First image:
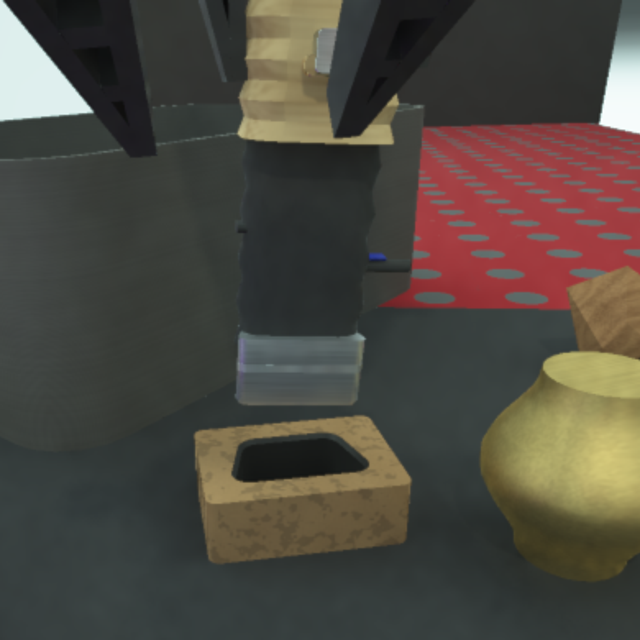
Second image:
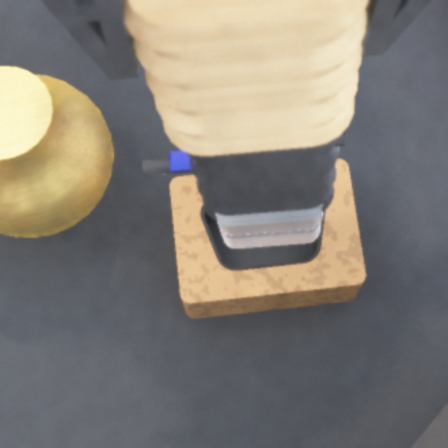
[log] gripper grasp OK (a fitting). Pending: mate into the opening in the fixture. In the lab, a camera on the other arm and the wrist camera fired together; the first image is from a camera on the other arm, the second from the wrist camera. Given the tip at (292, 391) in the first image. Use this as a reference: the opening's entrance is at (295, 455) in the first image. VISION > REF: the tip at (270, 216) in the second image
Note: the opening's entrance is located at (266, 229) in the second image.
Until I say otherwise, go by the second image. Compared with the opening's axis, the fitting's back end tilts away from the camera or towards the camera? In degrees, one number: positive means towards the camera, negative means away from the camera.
1
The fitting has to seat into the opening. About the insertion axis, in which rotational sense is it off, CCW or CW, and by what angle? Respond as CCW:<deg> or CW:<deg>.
CW:3
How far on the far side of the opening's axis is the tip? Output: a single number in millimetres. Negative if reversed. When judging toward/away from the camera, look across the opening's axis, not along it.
-2.3
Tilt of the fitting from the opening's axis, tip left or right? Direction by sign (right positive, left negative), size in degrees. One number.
4
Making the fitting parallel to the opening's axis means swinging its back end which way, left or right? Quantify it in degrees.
Right, 4 degrees
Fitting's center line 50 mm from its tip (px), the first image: (313, 143)
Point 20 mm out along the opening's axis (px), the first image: (295, 371)
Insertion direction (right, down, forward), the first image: [0.03, 0.90, 0.43]
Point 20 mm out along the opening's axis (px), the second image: (268, 194)
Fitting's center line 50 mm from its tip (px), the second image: (256, 89)
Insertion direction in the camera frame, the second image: [0.02, 0.23, 0.97]
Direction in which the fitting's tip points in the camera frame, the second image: [0.09, 0.22, 0.97]
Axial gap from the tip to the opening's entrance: 14.3 mm
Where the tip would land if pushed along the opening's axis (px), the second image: (268, 239)
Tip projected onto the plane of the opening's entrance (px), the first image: (292, 449)
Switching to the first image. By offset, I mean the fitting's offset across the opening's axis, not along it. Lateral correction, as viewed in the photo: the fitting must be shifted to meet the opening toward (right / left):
Right
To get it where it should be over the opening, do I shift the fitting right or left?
right
